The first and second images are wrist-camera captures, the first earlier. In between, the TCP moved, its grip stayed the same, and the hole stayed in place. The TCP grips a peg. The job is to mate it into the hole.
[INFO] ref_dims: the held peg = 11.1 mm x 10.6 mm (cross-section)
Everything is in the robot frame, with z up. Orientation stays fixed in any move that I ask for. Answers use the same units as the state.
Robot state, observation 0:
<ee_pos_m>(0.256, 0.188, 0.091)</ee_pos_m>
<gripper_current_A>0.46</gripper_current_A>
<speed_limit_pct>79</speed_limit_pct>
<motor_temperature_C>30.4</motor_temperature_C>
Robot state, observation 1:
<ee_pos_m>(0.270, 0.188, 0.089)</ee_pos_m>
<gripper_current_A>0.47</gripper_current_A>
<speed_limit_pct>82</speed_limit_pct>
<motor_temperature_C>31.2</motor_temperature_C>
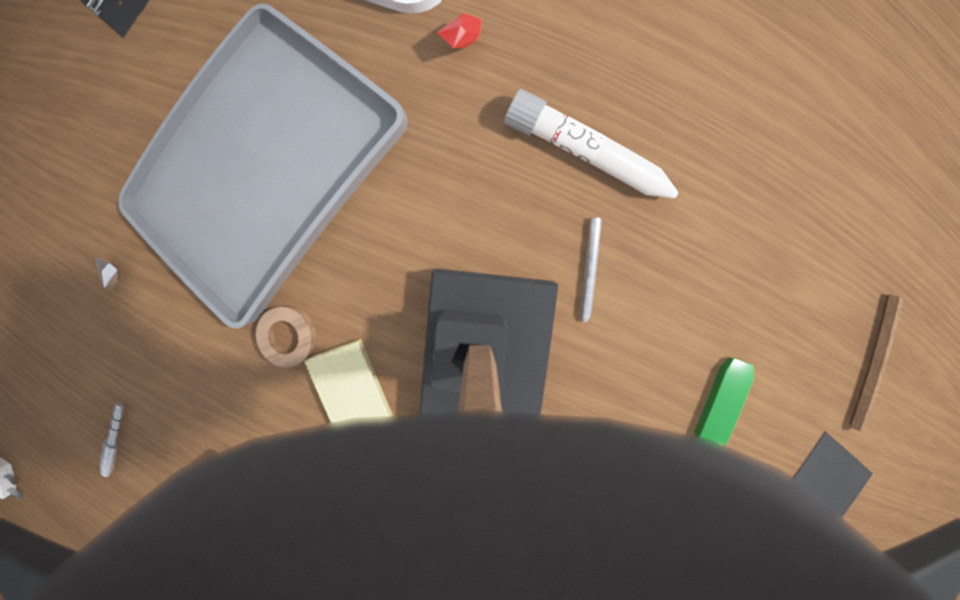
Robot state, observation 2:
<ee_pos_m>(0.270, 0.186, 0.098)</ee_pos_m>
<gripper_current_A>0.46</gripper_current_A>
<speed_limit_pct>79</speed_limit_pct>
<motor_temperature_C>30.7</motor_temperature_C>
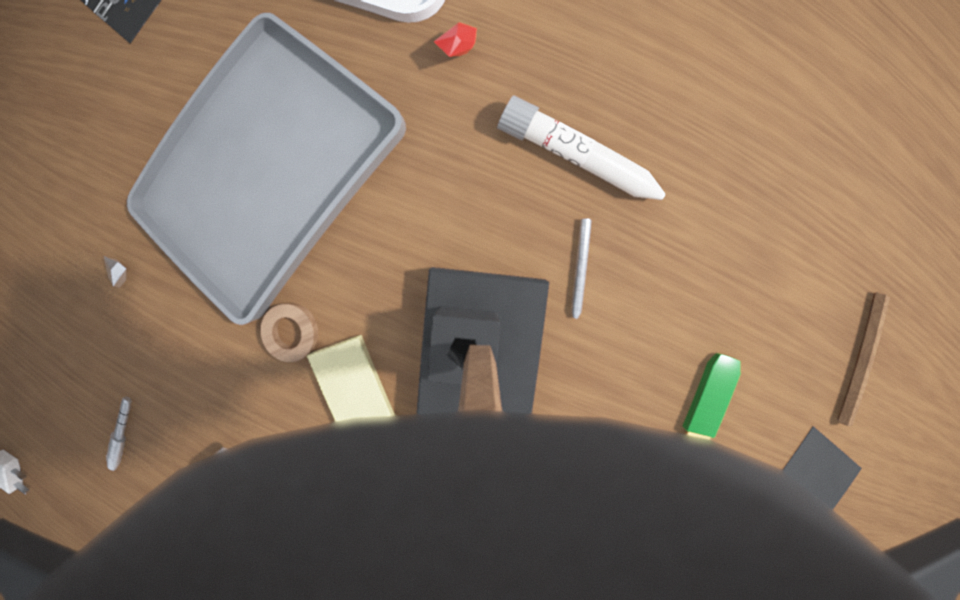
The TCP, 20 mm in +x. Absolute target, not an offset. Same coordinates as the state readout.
(0.290, 0.186, 0.098)
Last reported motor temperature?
30.7 C
